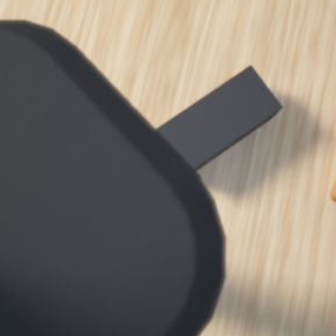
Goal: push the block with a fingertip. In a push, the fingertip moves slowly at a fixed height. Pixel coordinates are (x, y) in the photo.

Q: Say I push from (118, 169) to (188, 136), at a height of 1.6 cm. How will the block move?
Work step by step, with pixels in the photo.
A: In the photo, it goes mostly right.
The center of mass is at (216, 124).
The push's line passes through the center of mass.
Pushing right, through the center of mass, slides it with almost no turn.
Answer: It slides along with almost no turn.
